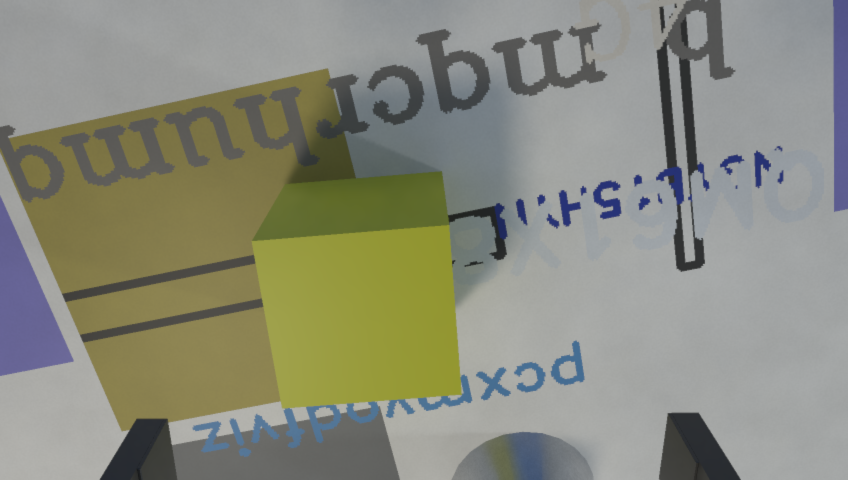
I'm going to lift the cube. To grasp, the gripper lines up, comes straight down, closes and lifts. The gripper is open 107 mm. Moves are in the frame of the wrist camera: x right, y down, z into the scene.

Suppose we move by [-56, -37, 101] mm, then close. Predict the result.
A finger hits the cube on the way in.

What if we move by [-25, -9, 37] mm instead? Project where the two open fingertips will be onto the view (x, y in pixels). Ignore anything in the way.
[128, 376] and [526, 372]
